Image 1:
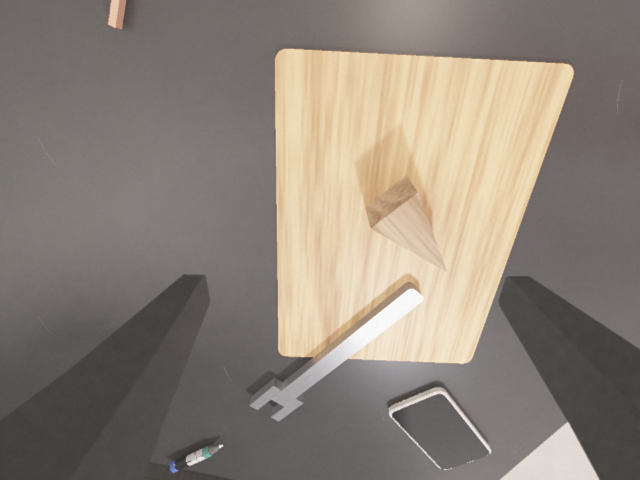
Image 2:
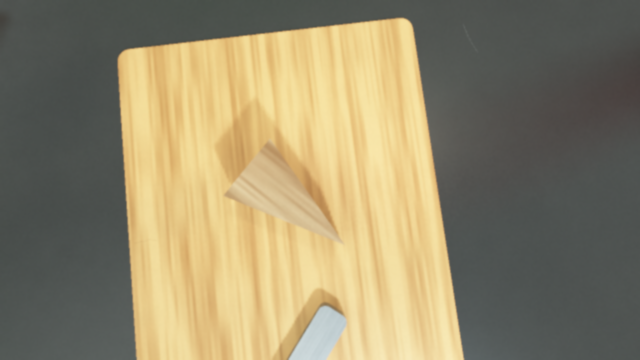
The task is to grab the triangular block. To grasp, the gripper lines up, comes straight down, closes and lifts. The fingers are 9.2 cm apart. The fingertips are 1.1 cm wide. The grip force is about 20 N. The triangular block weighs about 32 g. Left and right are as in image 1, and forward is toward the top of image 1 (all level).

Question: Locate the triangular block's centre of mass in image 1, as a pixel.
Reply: (407, 221)
